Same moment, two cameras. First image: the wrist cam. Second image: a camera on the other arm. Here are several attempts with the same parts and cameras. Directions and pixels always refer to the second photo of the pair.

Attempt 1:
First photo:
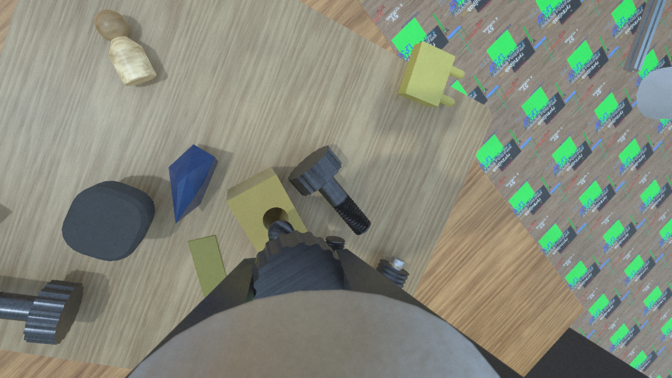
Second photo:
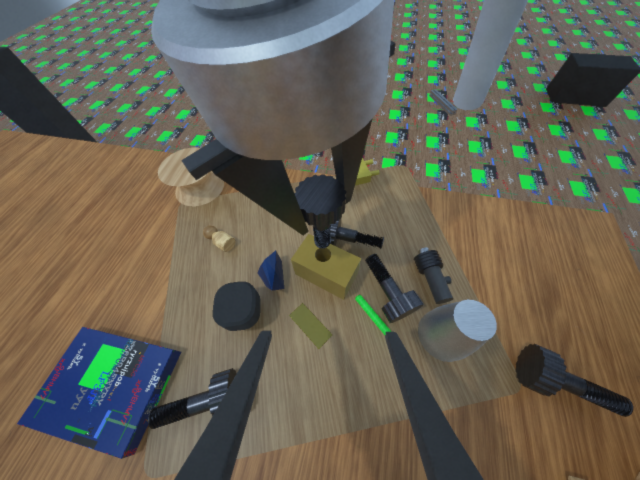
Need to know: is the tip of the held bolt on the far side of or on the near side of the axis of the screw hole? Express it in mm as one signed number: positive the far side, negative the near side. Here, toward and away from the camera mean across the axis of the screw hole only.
0.0
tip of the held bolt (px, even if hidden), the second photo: (322, 241)

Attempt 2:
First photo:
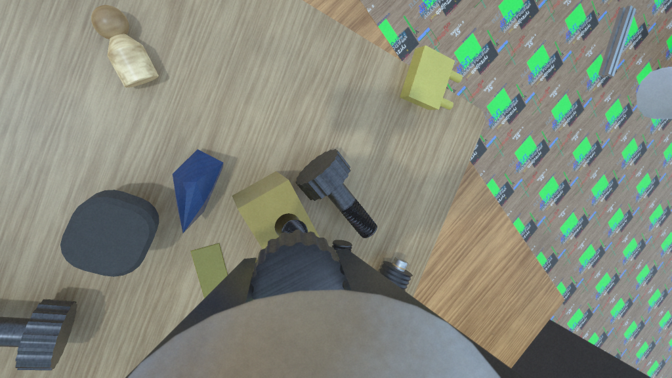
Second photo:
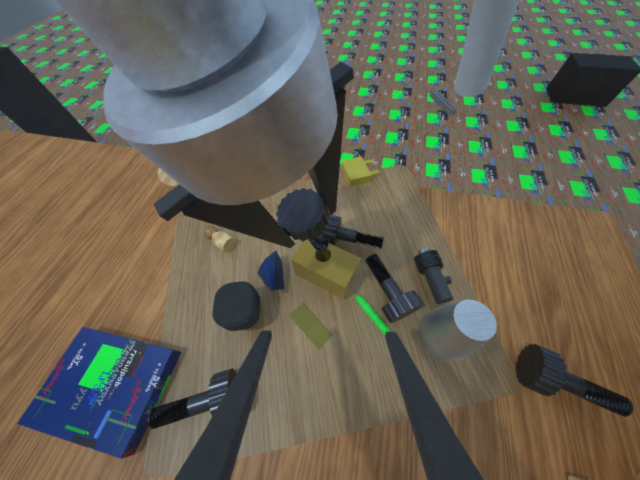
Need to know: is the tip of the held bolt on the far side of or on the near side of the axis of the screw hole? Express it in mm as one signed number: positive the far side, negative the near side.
1.9
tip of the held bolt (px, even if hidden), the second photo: (321, 244)

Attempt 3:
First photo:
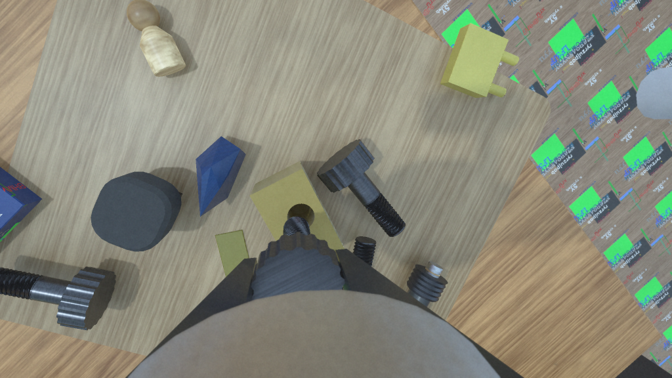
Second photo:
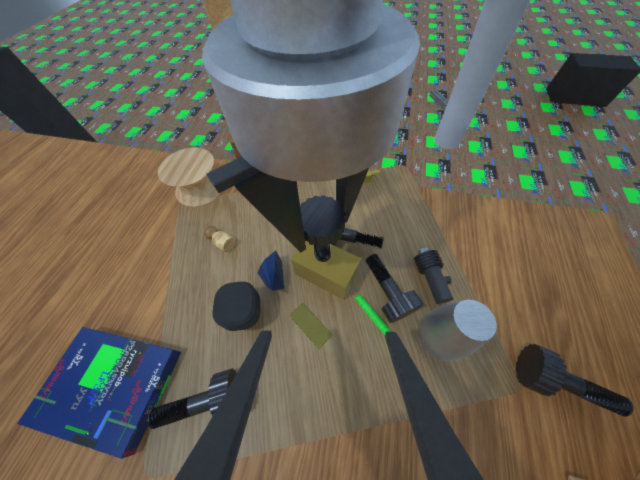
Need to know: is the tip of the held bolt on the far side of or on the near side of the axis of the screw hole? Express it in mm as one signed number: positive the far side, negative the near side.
-4.8
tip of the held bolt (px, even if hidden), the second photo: (322, 253)

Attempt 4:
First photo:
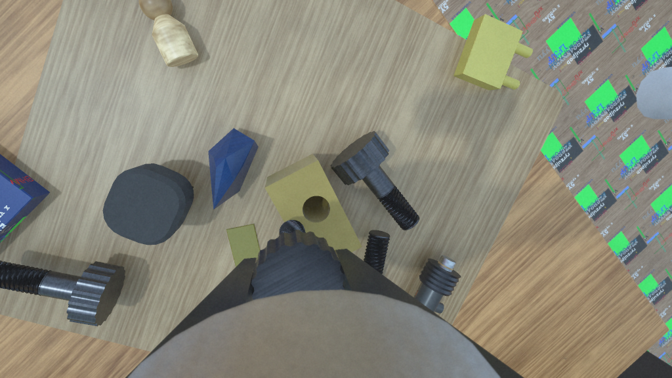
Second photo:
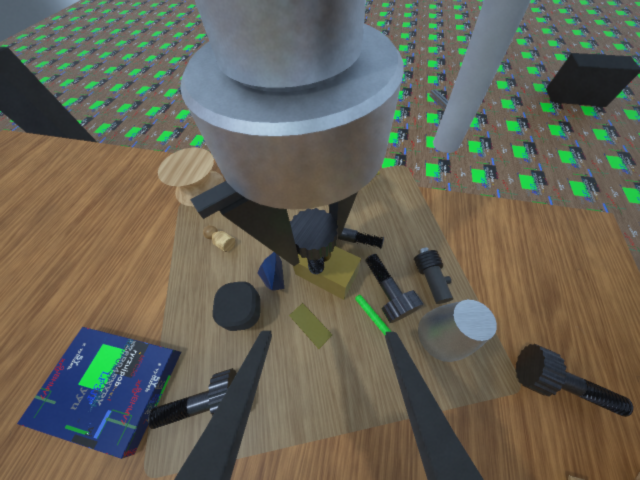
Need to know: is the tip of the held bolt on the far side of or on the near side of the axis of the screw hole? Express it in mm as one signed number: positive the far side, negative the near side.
-17.6
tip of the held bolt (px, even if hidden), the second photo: (316, 267)

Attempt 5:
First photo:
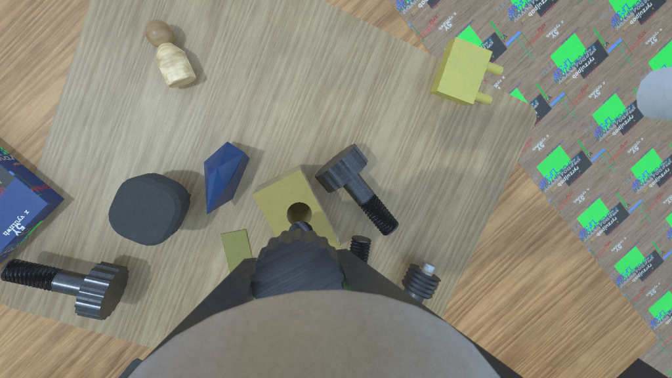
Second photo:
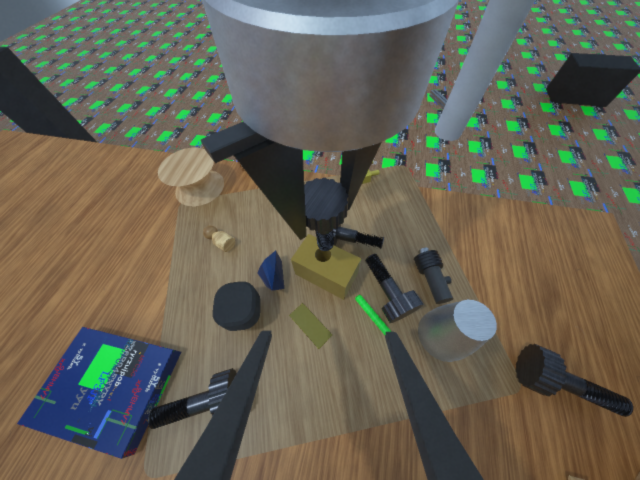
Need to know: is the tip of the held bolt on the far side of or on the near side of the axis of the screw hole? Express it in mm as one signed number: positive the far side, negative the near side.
-3.8
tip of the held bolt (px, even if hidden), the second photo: (325, 244)

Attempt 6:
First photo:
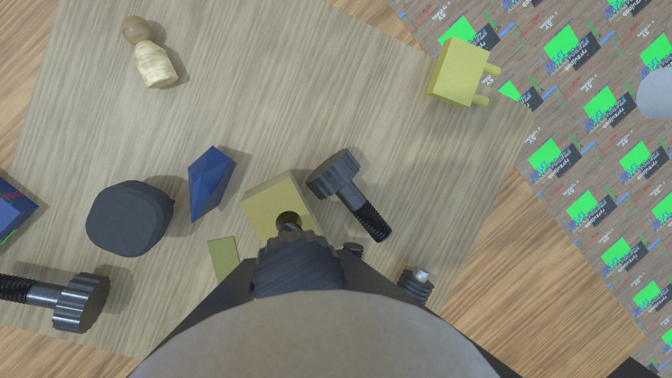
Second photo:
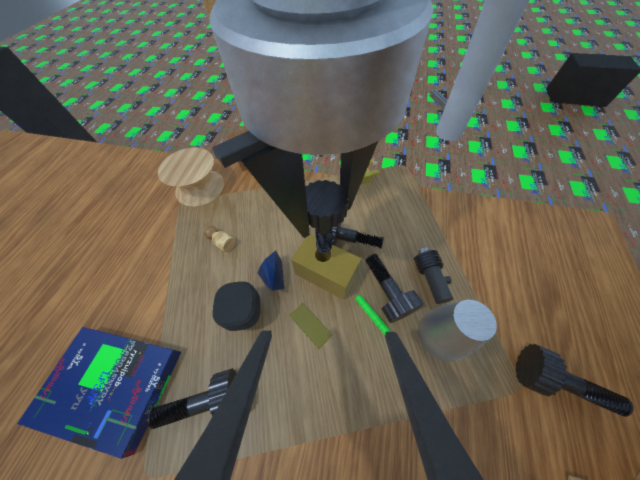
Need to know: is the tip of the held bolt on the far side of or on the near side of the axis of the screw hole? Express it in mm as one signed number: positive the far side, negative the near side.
-0.8
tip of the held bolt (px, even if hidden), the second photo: (324, 246)
